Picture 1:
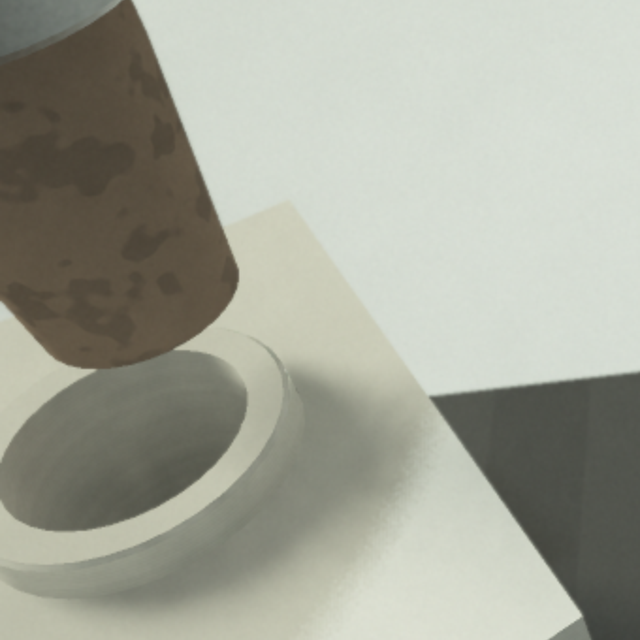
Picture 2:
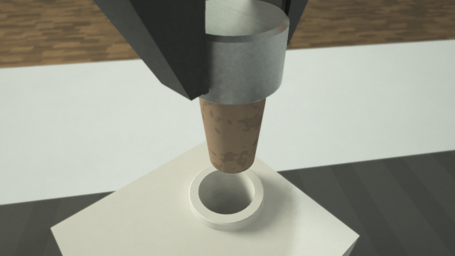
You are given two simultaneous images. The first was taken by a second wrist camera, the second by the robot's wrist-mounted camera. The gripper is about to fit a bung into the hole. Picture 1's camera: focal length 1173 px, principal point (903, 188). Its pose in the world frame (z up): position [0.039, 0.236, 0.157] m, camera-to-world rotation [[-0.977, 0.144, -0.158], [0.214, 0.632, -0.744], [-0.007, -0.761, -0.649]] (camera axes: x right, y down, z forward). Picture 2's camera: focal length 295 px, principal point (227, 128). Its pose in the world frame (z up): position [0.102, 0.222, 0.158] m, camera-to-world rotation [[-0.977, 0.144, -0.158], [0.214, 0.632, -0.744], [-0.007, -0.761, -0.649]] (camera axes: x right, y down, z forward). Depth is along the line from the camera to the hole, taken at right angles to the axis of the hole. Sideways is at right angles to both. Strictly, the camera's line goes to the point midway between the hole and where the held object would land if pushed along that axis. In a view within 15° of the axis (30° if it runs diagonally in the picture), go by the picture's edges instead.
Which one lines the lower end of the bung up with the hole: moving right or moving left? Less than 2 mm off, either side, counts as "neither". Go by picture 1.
Left

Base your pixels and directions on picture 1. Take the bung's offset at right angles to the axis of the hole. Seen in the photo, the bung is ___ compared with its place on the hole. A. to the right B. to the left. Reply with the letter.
A

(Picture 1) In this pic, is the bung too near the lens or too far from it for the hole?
Too far

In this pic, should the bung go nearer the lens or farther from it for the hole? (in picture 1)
Nearer
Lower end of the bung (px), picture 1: (142, 301)
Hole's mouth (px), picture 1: (126, 434)
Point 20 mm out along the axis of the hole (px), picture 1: (5, 261)
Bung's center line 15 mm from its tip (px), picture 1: (56, 160)
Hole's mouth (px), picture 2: (226, 189)
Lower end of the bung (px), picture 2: (232, 156)
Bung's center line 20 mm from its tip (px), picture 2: (232, 107)
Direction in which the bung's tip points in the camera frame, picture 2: [0.01, 0.76, 0.65]
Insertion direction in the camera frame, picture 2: [0.01, 0.76, 0.65]
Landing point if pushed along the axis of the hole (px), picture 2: (232, 174)
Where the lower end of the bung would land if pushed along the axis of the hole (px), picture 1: (186, 372)
